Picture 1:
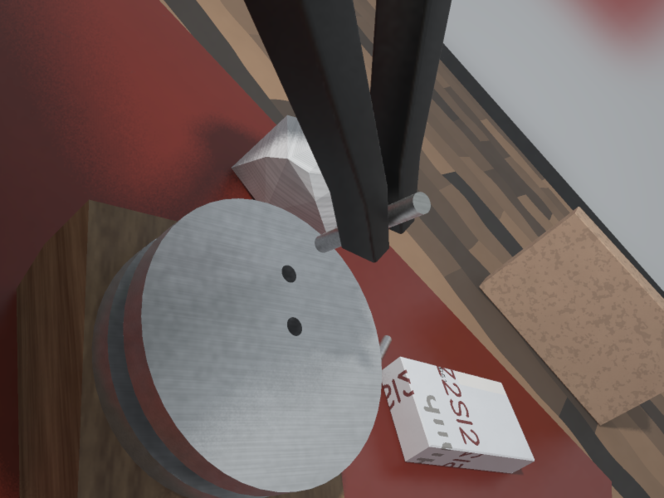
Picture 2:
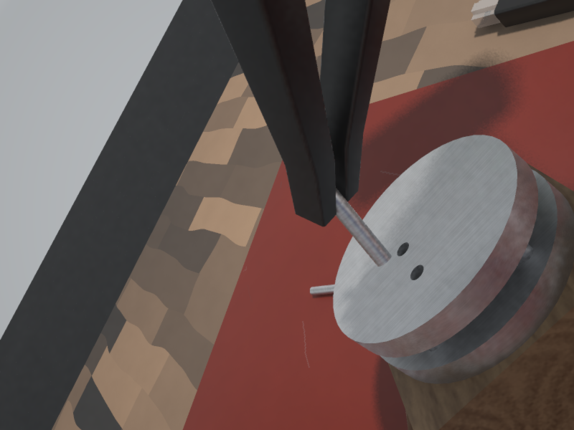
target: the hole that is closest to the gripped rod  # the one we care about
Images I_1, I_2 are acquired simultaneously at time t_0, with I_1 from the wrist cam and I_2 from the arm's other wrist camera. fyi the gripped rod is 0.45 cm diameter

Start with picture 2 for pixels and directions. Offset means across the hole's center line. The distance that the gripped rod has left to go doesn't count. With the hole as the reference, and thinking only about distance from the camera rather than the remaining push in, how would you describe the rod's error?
Closer to the camera than the target
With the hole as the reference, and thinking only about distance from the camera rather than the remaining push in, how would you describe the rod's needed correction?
Further from the camera
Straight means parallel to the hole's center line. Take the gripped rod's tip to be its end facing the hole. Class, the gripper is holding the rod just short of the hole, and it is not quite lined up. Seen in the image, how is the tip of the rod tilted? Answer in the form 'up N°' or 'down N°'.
down 14°
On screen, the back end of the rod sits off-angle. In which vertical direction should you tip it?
Down
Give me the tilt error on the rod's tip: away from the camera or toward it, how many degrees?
Toward the camera, 9°
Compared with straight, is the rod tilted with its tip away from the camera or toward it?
It's tilted with its tip toward the camera.
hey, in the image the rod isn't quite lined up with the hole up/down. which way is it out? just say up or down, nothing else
down
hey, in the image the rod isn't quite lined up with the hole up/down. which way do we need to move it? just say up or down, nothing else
up
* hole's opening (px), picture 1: (289, 273)
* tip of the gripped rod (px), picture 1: (322, 243)
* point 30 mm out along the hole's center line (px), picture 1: (374, 227)
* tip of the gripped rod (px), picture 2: (384, 260)
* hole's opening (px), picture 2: (416, 272)
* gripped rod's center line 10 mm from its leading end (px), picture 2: (359, 230)
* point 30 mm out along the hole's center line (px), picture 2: (331, 210)
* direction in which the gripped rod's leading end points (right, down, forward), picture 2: [0.64, 0.76, 0.13]
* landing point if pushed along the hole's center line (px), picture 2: (417, 284)
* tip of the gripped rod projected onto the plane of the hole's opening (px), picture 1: (292, 260)
